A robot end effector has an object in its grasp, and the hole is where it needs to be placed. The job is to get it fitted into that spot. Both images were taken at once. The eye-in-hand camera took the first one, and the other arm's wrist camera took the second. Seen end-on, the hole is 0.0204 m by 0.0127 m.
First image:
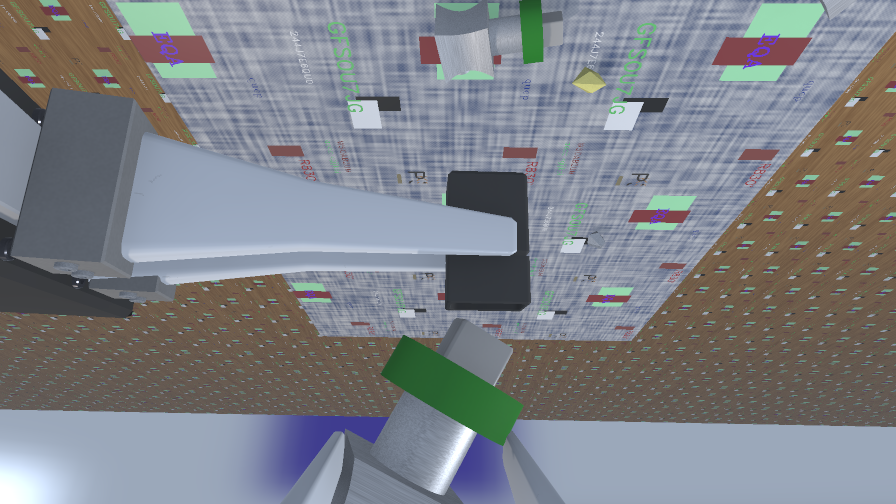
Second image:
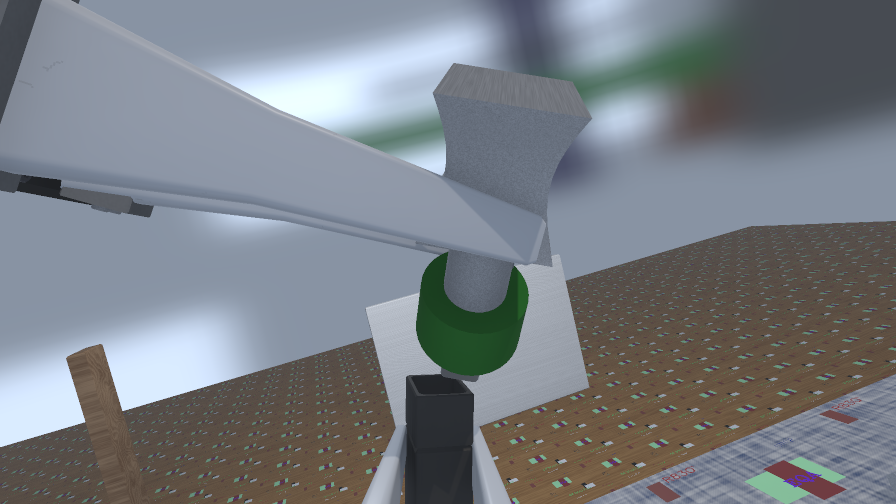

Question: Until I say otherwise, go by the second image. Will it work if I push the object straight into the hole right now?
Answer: Not yet. Swing the object's tail end 7 degrees left and 28 degrees away from the camera, pivoting on its tip. Twist it 16 degrees counterclockwise, as seen from its tail end. Move the object 6.7 mm left and 1.5 mm toward the camera. Then guide it straight in.
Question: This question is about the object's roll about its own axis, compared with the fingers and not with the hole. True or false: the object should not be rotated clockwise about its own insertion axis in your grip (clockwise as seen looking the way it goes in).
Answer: True
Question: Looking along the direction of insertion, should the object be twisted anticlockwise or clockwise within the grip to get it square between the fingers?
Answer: anticlockwise
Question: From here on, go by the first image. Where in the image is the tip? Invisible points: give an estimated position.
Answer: (484, 333)
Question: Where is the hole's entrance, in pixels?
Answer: (486, 307)
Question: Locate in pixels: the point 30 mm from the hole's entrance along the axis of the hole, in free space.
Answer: (487, 415)
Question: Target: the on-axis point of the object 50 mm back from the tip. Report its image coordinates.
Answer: (397, 490)
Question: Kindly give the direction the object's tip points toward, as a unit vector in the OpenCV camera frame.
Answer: [0.50, -0.84, 0.21]
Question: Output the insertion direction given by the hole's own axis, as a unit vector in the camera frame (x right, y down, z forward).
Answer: [0.01, -0.97, 0.25]
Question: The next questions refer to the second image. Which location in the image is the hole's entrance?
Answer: (437, 383)
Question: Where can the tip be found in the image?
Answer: (461, 359)
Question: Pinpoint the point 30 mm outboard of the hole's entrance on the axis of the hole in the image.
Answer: (438, 278)
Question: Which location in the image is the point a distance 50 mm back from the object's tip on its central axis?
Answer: (491, 199)
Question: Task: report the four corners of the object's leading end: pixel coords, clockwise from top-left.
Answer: (447, 337), (480, 343), (476, 382), (440, 376)
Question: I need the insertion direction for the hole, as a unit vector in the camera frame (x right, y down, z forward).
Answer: [-0.01, 1.00, 0.01]
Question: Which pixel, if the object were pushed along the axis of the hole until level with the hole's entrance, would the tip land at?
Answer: (461, 382)
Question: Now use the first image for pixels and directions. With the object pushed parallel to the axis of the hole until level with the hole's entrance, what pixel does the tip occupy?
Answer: (484, 310)
